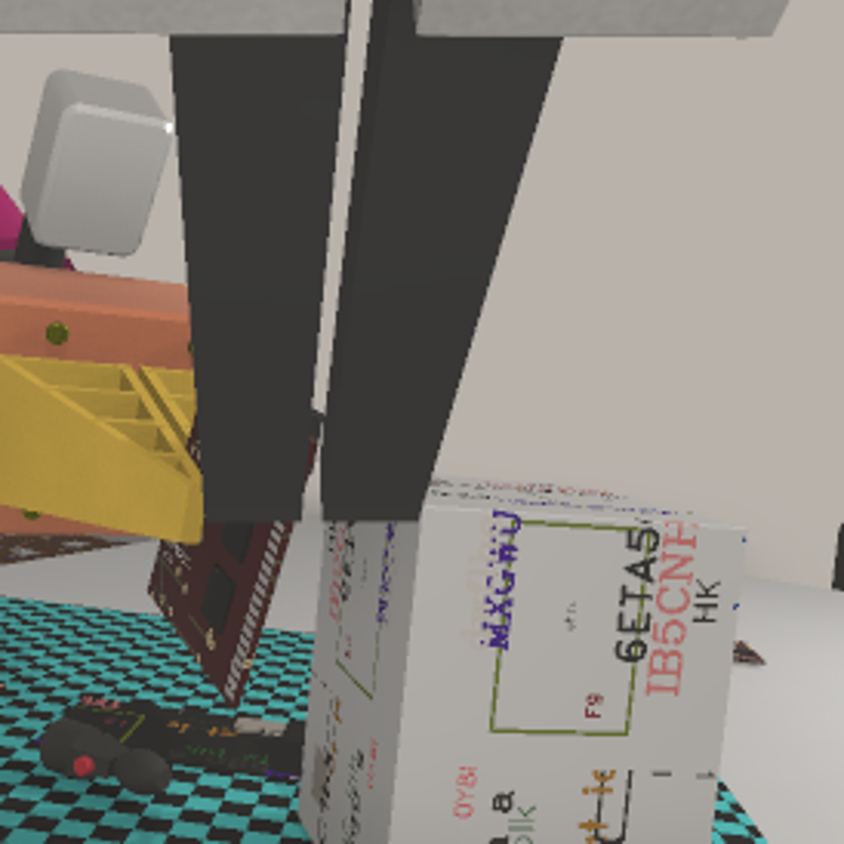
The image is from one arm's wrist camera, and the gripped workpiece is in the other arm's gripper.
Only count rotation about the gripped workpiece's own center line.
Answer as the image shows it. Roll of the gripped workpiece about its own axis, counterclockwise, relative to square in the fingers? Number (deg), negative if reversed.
-4

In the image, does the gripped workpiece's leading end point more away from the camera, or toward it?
Toward
